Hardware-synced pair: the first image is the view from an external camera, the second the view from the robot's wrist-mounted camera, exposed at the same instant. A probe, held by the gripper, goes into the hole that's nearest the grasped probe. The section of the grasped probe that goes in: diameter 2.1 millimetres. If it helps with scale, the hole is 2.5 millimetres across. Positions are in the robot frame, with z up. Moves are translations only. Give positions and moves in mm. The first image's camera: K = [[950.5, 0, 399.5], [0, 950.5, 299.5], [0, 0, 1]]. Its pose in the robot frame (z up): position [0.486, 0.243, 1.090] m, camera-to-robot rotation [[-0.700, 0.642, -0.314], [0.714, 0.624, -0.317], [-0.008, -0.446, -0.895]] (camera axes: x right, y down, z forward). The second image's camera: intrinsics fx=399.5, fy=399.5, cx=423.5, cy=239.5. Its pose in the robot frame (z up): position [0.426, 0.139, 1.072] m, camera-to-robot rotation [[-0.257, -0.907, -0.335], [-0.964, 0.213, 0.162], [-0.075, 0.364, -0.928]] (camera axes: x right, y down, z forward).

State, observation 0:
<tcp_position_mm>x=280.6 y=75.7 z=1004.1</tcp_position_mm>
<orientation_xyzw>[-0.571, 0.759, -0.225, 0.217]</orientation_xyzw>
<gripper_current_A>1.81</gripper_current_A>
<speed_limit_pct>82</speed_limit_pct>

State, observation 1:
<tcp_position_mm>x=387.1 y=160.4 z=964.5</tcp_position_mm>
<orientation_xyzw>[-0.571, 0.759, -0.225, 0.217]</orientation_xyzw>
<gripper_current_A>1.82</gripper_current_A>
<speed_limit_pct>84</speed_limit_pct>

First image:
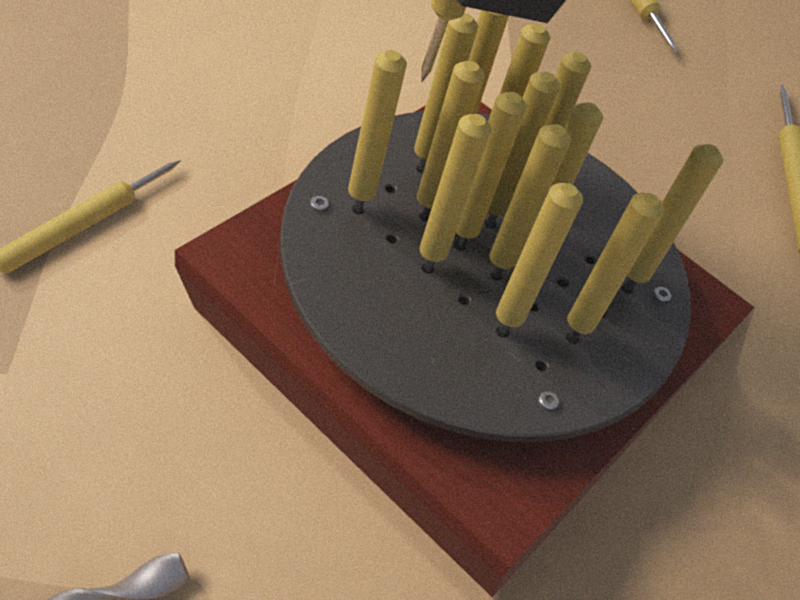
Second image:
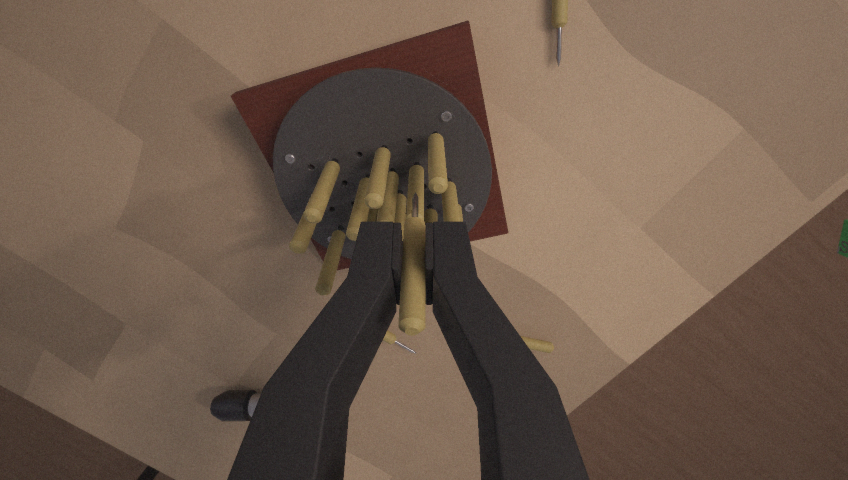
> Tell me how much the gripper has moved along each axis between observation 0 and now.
x=106.5 y=84.7 z=-39.6
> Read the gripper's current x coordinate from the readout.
387.1 mm
